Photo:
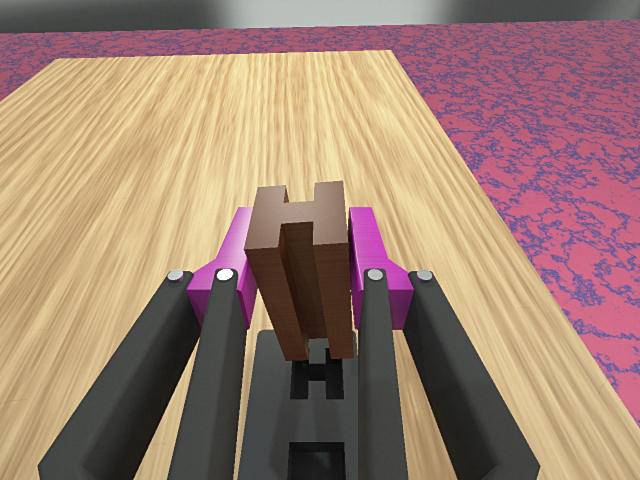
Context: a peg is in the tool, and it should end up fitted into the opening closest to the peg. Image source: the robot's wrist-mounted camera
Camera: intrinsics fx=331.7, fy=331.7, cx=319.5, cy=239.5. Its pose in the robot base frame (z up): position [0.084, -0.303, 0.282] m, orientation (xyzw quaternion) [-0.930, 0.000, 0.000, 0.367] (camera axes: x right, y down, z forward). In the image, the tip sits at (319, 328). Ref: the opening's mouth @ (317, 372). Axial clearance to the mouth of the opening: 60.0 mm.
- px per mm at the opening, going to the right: 1.5
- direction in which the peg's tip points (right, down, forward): [0.10, 0.70, 0.70]
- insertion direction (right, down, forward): [0.00, 0.68, 0.73]
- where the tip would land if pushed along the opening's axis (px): (319, 373)

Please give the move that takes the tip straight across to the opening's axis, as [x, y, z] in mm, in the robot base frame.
[-1.7, 0.6, 0.0]

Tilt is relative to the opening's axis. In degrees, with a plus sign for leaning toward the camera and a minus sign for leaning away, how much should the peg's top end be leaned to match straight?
+2°

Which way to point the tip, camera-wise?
Away from the camera.

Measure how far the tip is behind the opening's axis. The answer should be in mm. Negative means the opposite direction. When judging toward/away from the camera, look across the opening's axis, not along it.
-0.6

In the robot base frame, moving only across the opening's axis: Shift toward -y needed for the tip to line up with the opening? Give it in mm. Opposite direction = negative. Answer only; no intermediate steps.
-0.6

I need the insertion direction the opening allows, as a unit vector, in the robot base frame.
[0.00, 0.00, -1.00]

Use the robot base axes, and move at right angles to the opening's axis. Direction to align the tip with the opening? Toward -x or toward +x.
-x

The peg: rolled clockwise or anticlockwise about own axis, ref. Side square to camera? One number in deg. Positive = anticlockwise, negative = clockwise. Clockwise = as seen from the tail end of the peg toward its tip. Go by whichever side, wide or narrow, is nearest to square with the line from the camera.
-10
